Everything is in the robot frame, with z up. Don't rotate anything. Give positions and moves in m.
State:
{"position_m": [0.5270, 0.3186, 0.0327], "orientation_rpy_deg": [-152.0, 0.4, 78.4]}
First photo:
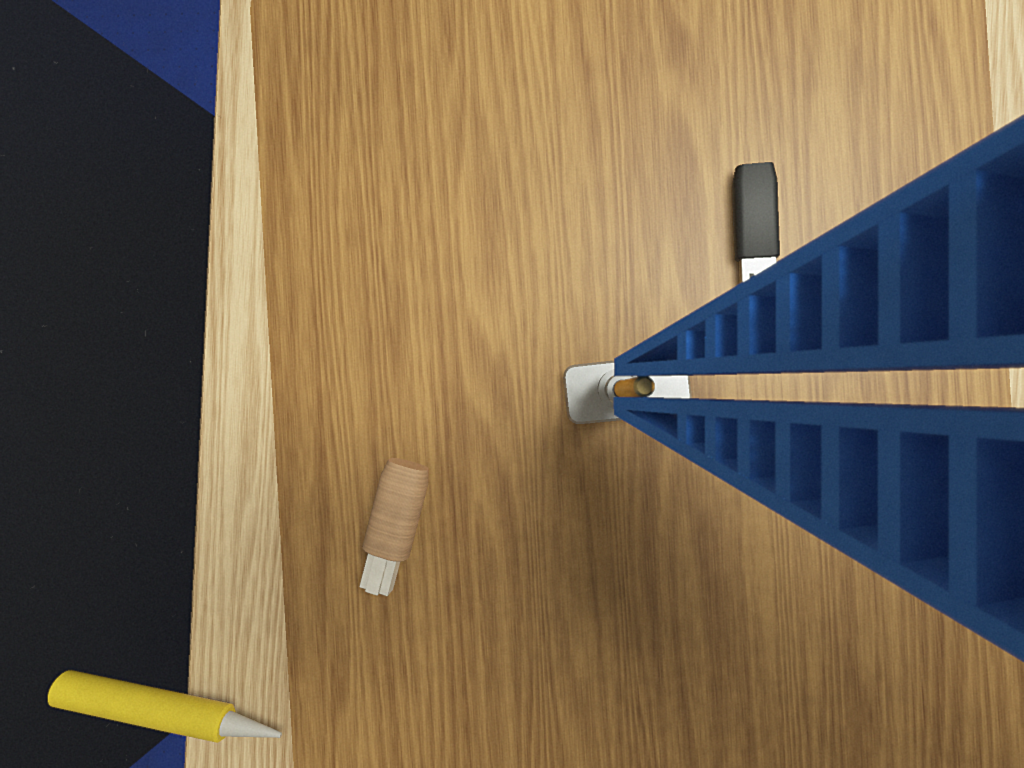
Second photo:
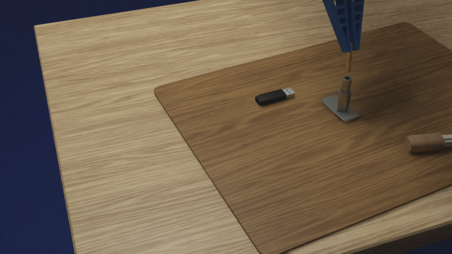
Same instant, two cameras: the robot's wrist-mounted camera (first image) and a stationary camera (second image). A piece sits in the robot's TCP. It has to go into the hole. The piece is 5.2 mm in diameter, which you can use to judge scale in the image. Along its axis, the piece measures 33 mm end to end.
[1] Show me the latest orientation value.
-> [-152.0, 0.4, 78.4]
